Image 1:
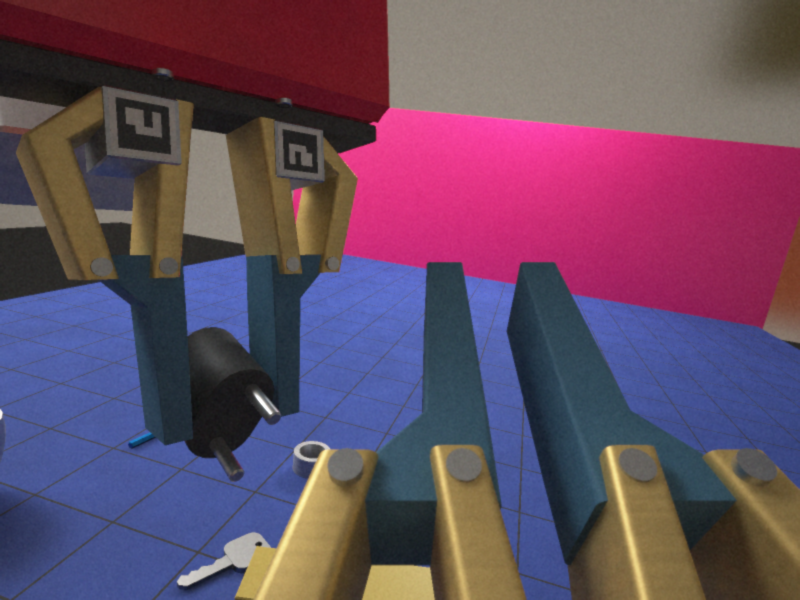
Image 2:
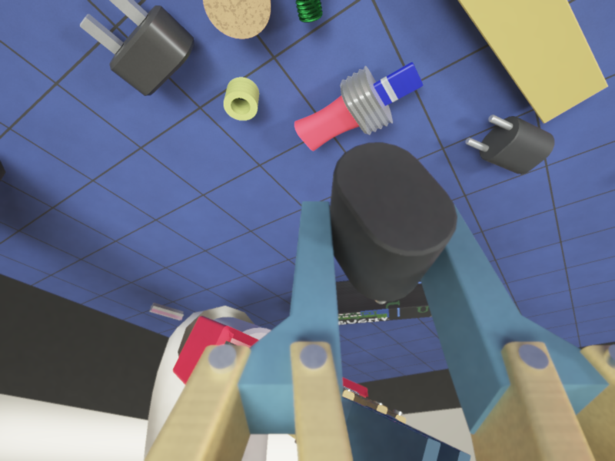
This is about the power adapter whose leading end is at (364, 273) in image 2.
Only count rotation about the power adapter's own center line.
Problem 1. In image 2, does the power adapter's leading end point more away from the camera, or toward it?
away
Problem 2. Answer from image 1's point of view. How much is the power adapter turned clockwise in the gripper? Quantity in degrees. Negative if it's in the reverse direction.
28.3
